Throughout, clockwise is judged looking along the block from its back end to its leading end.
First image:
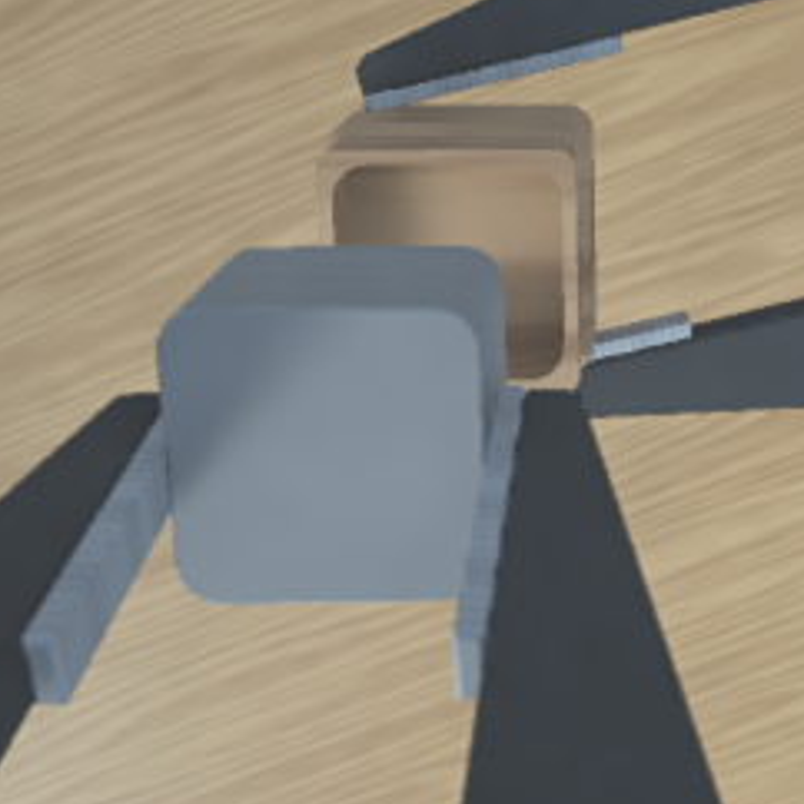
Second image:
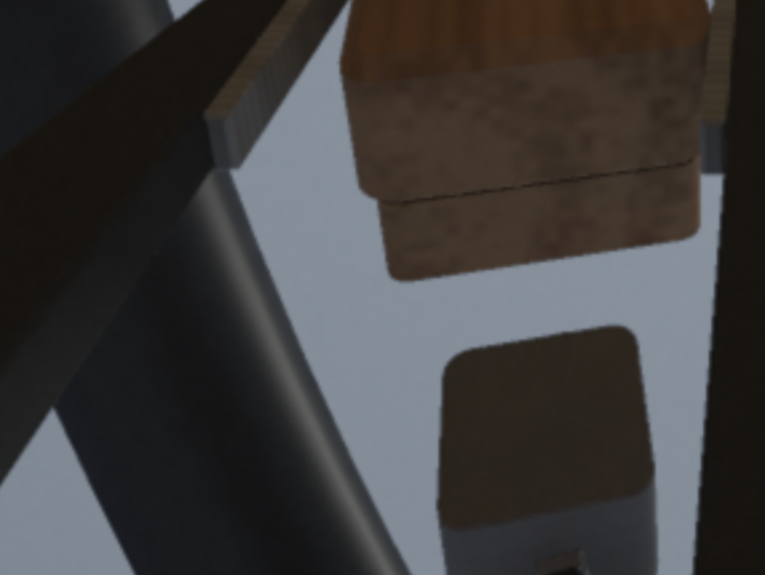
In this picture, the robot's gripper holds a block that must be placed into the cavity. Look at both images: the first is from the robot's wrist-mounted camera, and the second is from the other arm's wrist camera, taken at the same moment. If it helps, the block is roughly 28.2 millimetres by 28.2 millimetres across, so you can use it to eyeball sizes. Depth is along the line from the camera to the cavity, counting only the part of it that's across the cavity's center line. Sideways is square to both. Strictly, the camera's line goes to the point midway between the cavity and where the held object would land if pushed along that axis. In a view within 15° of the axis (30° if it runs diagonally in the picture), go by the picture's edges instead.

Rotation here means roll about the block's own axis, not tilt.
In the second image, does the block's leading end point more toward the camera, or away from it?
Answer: Toward

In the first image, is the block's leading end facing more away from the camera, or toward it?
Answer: Away
